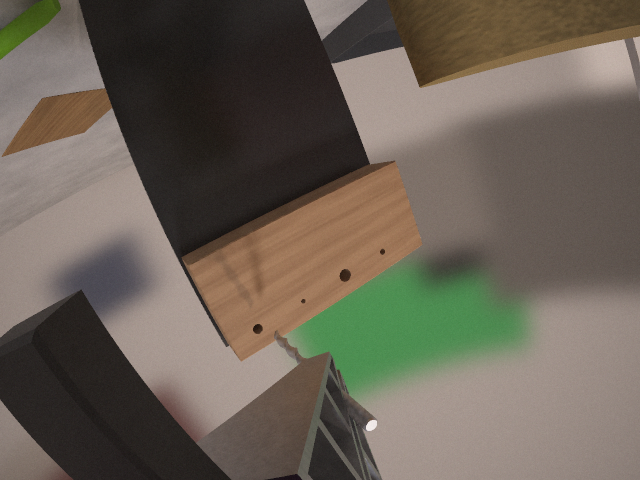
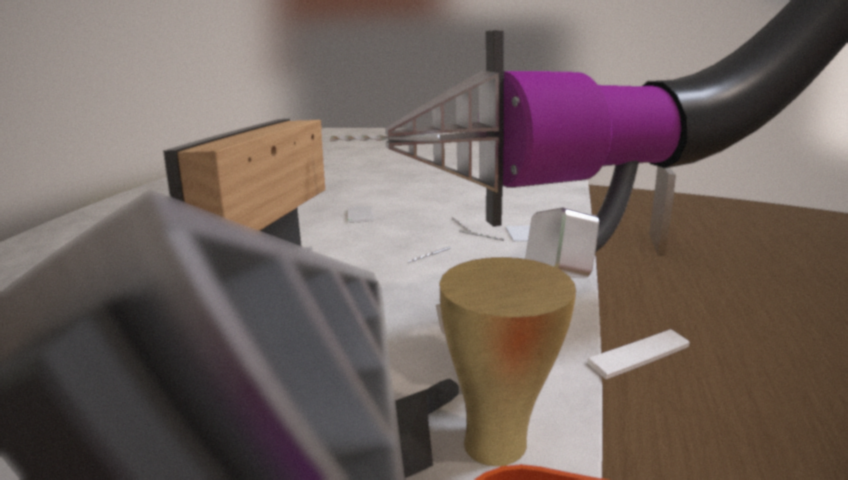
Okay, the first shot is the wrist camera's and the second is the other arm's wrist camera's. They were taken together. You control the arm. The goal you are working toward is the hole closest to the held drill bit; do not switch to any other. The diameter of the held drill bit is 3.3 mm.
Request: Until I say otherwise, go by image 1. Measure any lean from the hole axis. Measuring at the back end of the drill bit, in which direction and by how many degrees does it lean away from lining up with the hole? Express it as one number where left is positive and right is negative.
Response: +2°
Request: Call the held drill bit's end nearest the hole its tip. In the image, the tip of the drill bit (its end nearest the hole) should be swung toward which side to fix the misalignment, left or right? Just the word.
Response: left
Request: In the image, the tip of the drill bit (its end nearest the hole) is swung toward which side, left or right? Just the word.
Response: right
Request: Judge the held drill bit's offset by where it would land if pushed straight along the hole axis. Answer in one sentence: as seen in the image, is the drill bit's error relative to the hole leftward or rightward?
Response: Its error is rightward.
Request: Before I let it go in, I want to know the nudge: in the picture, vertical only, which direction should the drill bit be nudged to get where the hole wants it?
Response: Down
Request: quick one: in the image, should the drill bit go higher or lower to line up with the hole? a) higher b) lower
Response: b
